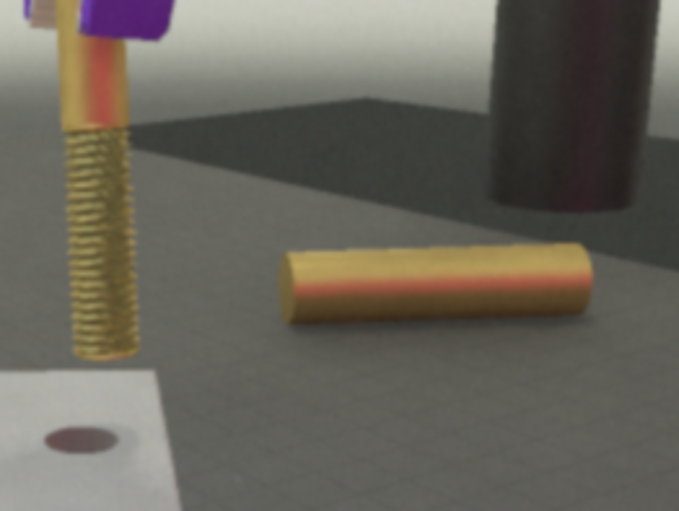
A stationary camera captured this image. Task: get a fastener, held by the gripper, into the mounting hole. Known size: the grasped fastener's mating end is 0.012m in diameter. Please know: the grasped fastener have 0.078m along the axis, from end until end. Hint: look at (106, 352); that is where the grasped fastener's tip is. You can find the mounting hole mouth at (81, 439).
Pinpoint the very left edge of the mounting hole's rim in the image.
(43, 440)

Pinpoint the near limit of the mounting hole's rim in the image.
(81, 454)

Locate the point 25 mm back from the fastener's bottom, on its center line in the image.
(100, 212)

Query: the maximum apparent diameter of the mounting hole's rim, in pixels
75 px

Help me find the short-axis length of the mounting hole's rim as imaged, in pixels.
28 px

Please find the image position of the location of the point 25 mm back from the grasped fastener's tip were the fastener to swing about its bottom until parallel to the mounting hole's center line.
(105, 214)

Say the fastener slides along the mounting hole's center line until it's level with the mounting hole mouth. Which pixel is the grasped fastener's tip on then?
(107, 425)

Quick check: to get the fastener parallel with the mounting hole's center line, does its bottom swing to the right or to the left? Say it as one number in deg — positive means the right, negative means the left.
-2

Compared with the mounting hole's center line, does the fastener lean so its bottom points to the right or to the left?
Right

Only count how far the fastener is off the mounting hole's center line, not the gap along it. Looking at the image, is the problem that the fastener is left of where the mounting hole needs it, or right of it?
It's right of it.

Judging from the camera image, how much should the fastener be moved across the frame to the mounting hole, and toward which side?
5 mm toward the left

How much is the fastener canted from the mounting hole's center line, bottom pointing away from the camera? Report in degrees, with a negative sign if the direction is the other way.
-5

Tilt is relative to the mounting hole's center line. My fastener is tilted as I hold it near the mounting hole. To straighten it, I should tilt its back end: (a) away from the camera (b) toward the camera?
b

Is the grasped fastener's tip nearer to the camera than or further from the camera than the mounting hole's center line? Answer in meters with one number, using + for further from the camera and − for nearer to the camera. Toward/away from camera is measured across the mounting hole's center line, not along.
0.007

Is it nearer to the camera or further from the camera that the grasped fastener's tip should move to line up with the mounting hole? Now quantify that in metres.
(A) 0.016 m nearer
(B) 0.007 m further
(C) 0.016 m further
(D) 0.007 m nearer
D
